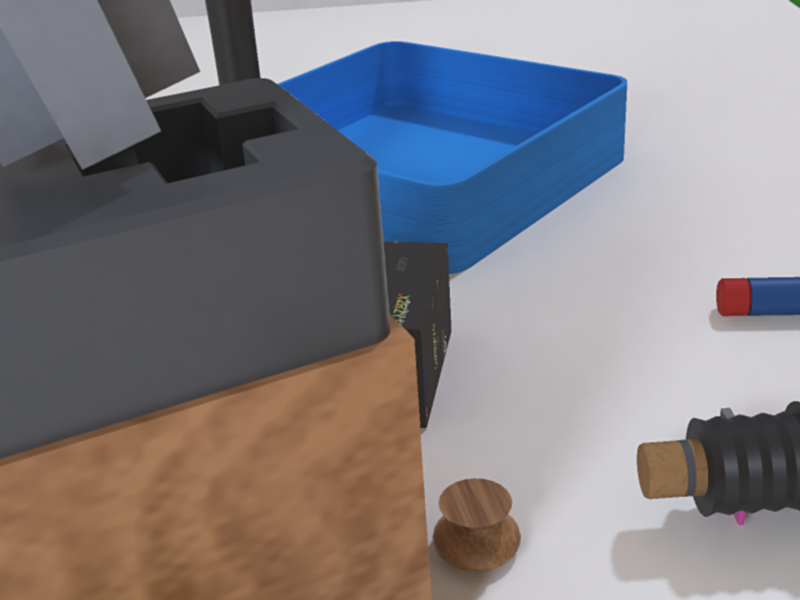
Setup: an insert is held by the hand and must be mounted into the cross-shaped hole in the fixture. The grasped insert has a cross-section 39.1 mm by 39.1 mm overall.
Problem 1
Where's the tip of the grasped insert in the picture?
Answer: (93, 100)
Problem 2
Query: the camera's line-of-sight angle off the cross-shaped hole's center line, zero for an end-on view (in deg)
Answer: 71
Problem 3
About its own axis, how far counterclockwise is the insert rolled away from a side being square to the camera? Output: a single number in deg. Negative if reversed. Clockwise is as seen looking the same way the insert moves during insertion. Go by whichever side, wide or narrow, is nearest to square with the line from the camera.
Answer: 1
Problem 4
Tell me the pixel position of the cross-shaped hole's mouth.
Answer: (185, 136)
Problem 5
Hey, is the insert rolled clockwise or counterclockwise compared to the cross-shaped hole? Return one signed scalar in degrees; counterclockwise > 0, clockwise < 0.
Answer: 0
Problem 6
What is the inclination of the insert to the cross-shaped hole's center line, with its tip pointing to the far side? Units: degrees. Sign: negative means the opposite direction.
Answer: 14
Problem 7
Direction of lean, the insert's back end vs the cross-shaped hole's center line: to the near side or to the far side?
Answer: near side
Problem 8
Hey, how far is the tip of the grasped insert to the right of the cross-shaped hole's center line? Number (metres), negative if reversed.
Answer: -0.016
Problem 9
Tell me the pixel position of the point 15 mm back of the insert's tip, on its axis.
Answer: (56, 31)
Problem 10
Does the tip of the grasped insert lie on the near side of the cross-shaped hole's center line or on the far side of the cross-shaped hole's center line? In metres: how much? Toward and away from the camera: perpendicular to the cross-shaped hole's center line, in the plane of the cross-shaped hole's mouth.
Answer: 0.000 m
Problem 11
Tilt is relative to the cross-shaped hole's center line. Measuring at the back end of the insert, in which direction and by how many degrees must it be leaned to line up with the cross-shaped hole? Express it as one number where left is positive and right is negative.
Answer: -13°
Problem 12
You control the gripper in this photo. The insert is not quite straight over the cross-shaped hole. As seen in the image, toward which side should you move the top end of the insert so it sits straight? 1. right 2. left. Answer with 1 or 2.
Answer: 1
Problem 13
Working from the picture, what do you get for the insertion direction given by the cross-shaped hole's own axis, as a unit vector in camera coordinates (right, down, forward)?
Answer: [0.06, 0.87, 0.50]
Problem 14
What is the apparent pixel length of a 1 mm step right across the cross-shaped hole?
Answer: 5.2
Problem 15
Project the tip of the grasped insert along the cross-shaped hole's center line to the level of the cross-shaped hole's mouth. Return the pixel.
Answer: (104, 149)
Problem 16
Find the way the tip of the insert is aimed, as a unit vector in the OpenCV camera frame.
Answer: [0.22, 0.67, 0.71]
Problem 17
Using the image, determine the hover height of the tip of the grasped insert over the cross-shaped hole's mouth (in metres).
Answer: 0.010
